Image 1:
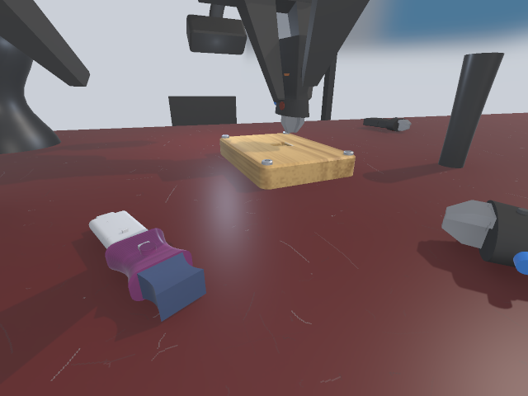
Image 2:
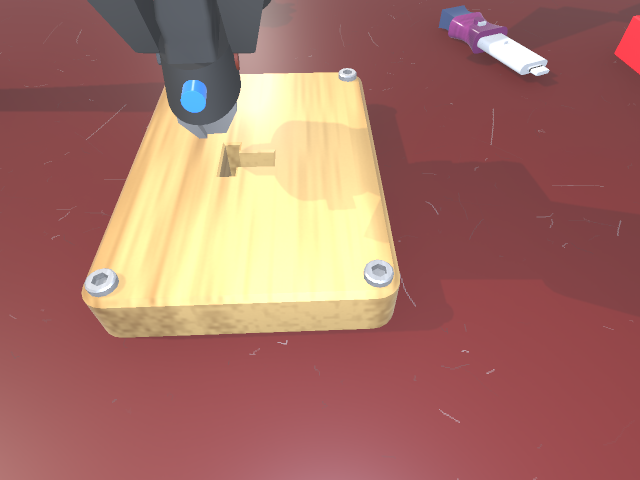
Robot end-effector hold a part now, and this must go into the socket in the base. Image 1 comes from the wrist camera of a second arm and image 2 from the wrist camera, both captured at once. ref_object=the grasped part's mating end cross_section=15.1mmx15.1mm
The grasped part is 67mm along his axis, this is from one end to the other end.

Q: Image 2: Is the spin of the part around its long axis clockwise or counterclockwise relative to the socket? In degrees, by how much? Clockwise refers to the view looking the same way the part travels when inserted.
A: counterclockwise, 6°

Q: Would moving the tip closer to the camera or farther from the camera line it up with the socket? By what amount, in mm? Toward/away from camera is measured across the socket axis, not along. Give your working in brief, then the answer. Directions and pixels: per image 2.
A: Image 2: tip at (213, 130), socket at (247, 158)
Image 1: tip at (290, 132), socket at (280, 144)
Let g be the gap along the axis, d the offset away from image 2's camera, and s the offset to the right in image 2
s ≈ -8.2 mm
In image 2 it looks 9.0 mm out along the axis: 0.8 g + 0.6 d + 0.02 s = 9.0
In image 1 it looks 10.1 mm out along the axis: 0.98 g - 0.16 d - 0.13 s = 10.1
Solving: g = 9.6 mm, d = 2.4 mm
=> closer, 2.4 mm

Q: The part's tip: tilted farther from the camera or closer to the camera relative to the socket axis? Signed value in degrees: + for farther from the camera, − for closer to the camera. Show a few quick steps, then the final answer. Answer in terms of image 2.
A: Tip at (213, 130)
30 mm back along its center line: (192, 20)
If it were straight, that would be at (189, 22)
The difference has a component of 1.1 px farther from the camera
At about 1.7 px/mm, that's 1.1 / 1.7 = 0.6 mm
Its upper end leans asin(0.6 / 30) = 1° that way, so its tip points closer to the camera
=> -1

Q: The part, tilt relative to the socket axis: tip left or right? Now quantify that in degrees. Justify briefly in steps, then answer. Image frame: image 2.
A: Tip at (213, 130)
30 mm back along its center line: (192, 20)
If it were straight, that would be at (189, 22)
The difference has a component of 3.6 px right
At about 4.35 px/mm, that's 3.6 / 4.35 = 0.8 mm
Its upper end leans asin(0.8 / 30) = 2° that way, so its tip points left
=> left, 2°
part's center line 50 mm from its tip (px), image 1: (293, 63)
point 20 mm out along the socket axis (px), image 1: (281, 119)
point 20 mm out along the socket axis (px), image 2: (237, 98)
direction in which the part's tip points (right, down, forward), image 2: [-0.02, 0.69, 0.73]
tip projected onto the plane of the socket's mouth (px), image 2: (219, 157)
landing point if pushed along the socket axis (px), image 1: (290, 143)
